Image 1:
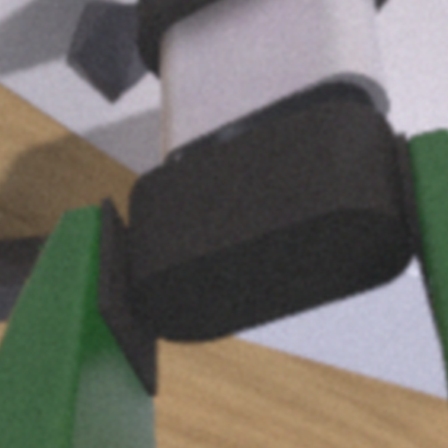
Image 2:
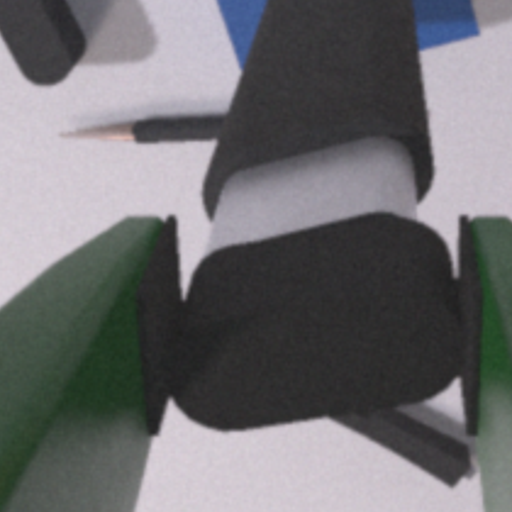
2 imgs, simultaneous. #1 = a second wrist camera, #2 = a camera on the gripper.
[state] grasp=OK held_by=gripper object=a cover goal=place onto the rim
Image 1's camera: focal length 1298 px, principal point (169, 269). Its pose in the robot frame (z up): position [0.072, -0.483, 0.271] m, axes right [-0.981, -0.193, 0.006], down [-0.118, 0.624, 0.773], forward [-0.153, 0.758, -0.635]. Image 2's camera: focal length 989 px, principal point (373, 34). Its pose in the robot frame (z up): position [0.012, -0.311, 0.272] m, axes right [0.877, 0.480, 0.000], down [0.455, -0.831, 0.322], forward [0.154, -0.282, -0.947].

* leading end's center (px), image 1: (260, 173)
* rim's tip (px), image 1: (272, 140)
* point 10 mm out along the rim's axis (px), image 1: (277, 201)
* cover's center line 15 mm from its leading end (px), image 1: (267, 271)
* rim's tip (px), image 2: (308, 266)
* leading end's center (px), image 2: (321, 281)
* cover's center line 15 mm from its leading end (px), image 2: (314, 356)
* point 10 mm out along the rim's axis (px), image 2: (303, 311)
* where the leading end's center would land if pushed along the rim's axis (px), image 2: (322, 262)
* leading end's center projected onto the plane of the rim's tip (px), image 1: (258, 147)

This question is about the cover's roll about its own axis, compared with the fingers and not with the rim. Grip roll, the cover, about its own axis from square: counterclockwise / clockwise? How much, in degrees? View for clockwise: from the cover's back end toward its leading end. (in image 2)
counterclockwise, 11°

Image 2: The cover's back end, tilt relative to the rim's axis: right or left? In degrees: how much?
0°

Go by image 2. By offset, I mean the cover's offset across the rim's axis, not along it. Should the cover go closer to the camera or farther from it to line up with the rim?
Farther

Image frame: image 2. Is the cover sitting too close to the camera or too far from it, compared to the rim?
Too close

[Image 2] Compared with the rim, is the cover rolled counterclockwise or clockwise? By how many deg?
clockwise, 5°

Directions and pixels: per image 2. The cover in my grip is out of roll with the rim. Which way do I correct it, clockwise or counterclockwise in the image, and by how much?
Counterclockwise, by 5°.
